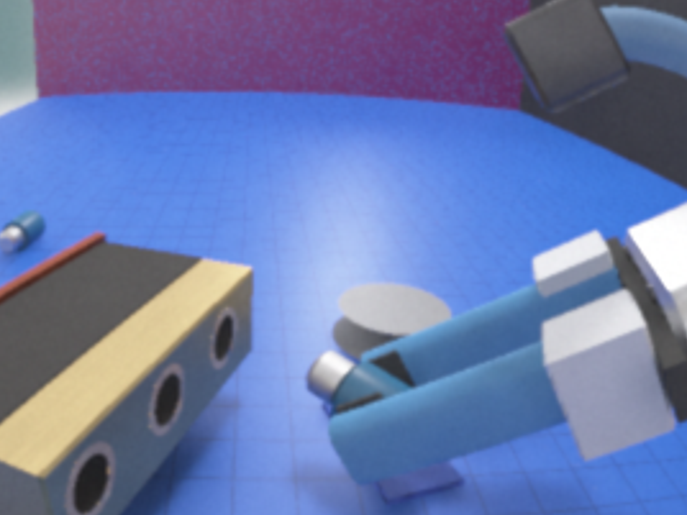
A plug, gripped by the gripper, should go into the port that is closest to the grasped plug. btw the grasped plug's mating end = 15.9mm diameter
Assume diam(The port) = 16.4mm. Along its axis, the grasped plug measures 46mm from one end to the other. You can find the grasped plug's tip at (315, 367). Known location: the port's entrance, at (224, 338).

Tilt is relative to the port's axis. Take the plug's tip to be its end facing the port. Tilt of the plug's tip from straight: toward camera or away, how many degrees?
Away, 7°
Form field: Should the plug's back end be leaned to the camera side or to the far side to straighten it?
The back end should be leaned 7° to the far side.
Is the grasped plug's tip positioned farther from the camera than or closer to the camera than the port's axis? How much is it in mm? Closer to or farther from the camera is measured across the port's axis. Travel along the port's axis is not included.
Hard to tell from this view: somewhere between 7.0 mm closer and 4.0 mm farther. A closer look or another angle would help.
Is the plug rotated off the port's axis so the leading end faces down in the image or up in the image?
Up
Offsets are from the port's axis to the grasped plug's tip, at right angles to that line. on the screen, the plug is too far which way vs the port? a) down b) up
a
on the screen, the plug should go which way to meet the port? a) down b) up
b
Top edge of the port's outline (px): (229, 314)
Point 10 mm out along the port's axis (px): (250, 343)
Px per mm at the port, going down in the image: 2.9
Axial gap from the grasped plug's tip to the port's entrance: 33.3 mm
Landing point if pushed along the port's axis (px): (224, 347)
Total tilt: 20°
